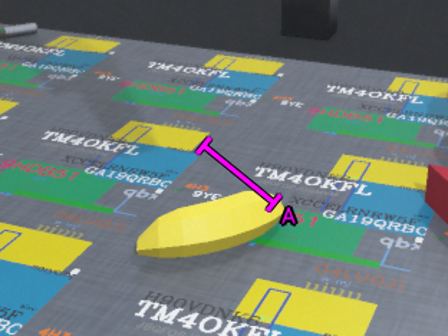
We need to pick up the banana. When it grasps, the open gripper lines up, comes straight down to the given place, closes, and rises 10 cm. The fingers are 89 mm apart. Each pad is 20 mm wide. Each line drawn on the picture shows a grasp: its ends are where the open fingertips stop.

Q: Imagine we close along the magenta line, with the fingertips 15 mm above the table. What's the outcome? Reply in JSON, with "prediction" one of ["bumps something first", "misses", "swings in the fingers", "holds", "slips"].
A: {"prediction": "bumps something first"}
